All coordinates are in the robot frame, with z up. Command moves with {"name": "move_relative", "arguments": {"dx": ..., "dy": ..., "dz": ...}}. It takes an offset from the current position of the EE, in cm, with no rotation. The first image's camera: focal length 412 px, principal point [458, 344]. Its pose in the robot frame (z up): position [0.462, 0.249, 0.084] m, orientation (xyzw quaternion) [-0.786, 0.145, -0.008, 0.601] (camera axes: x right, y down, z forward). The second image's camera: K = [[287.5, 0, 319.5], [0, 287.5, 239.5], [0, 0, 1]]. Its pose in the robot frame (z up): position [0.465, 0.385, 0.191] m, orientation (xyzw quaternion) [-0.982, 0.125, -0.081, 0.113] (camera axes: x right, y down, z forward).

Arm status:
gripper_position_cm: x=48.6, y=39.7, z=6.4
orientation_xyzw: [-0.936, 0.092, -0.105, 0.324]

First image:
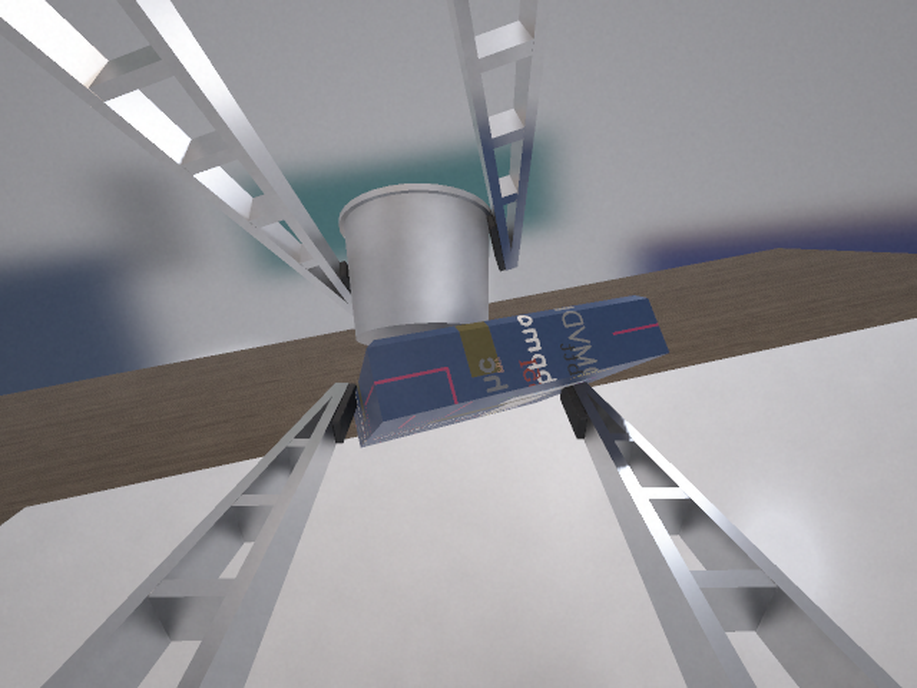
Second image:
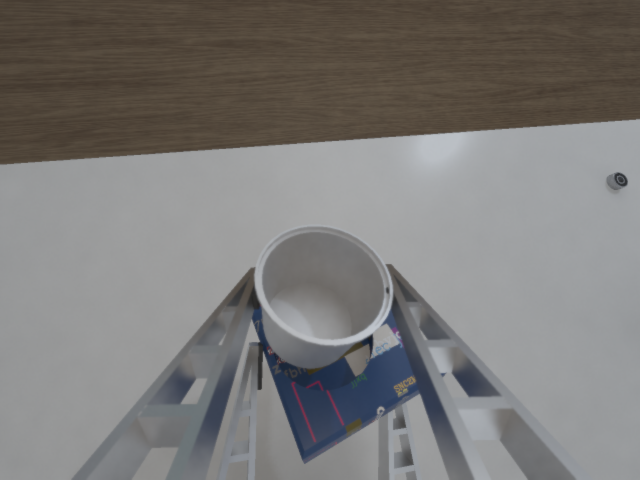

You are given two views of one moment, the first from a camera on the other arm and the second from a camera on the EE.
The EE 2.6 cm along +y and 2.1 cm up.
{"name": "move_relative", "arguments": {"dx": 0.0, "dy": 2.6, "dz": 2.1}}
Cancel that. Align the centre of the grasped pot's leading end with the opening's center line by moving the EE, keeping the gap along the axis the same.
{"name": "move_relative", "arguments": {"dx": 0.5, "dy": -0.4, "dz": 0.2}}
